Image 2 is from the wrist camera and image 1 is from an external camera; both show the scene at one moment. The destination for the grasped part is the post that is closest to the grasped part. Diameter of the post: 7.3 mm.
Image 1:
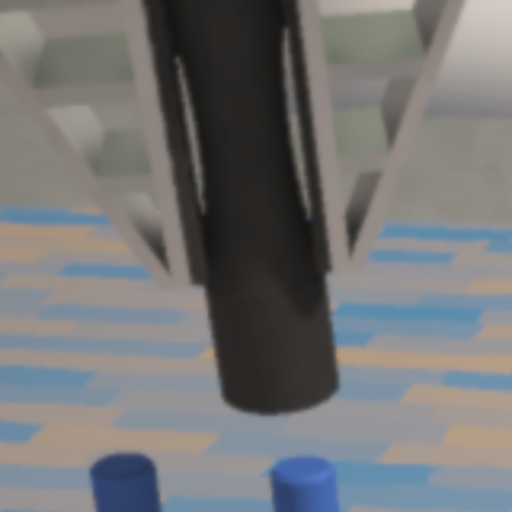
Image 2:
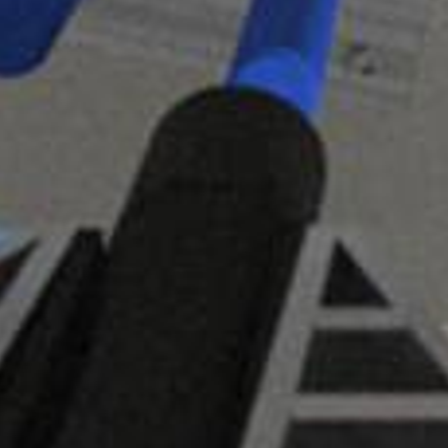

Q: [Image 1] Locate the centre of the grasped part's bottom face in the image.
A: (281, 391)

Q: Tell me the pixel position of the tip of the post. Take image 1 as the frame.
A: (302, 466)

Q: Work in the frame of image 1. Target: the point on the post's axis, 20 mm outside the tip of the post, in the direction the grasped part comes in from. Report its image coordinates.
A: (284, 292)

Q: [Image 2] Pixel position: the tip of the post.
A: (271, 95)

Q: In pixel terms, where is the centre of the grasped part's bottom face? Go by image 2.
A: (238, 164)

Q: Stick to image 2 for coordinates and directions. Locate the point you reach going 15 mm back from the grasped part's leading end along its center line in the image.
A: (199, 288)

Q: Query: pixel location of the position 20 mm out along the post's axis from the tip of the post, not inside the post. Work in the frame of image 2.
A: (238, 224)

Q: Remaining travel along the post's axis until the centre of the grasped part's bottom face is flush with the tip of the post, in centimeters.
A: 0.93 cm

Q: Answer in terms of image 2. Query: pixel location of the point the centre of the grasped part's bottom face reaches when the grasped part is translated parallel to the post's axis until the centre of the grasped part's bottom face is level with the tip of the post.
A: (253, 108)

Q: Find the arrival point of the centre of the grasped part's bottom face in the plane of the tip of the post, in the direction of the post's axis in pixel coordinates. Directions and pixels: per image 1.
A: (289, 470)

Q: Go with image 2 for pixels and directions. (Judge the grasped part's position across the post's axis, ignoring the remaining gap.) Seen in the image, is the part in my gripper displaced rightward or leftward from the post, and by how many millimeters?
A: Leftward, 1.1 mm

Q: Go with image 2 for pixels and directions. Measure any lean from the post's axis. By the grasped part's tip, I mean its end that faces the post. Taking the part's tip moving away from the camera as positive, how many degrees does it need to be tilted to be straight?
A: 4°

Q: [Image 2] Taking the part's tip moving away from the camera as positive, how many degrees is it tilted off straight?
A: -4°

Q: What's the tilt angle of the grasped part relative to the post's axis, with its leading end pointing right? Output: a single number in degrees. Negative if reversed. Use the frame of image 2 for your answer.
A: 1

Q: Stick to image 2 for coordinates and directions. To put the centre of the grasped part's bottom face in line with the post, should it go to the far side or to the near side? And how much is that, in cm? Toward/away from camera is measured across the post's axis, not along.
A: near side, 0.14 cm

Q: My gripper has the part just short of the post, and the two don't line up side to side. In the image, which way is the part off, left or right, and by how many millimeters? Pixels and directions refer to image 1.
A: Left, 1.4 mm

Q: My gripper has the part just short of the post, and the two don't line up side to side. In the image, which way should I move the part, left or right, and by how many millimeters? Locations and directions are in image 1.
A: Right, 1.4 mm
